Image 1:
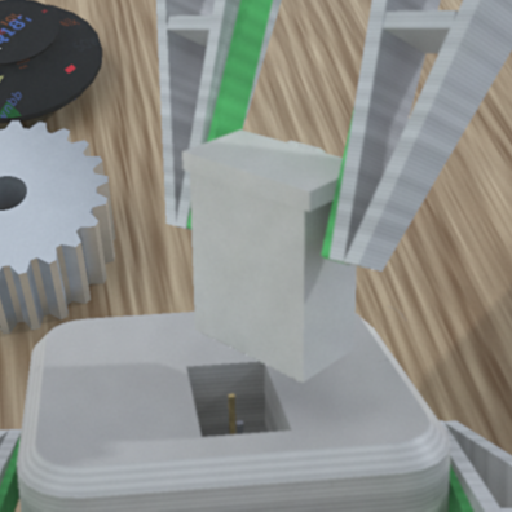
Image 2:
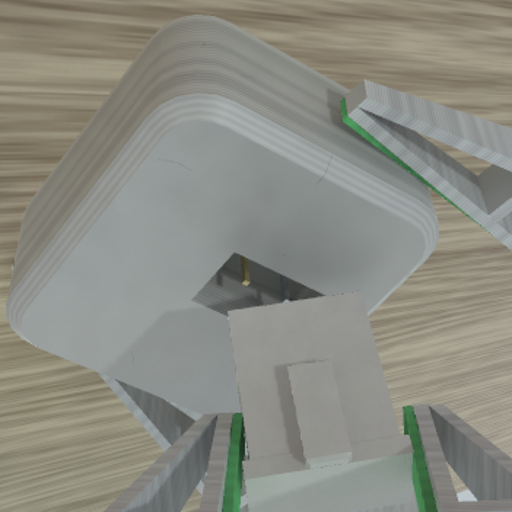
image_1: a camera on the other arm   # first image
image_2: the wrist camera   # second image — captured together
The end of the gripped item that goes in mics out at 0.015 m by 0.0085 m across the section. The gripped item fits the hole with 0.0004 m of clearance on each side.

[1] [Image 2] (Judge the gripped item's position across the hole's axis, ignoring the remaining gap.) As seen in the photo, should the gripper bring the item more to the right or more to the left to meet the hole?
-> It should bring it more to the left.
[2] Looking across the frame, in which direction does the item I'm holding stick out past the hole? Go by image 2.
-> To the right.
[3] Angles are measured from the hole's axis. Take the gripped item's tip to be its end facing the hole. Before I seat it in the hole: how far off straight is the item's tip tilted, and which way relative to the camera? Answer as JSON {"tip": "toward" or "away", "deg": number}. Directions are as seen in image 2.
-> {"tip": "toward", "deg": 4}
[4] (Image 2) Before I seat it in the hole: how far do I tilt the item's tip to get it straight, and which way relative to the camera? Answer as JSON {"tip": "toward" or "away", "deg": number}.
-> {"tip": "away", "deg": 4}
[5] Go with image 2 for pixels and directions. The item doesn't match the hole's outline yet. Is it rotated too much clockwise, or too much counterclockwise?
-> It's rotated too much counterclockwise.
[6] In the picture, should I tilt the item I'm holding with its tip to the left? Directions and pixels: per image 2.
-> No
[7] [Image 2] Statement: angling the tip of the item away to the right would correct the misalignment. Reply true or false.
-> true
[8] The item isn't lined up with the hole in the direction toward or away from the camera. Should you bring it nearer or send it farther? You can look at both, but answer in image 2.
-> Farther
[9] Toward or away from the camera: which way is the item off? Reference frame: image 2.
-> Toward the camera
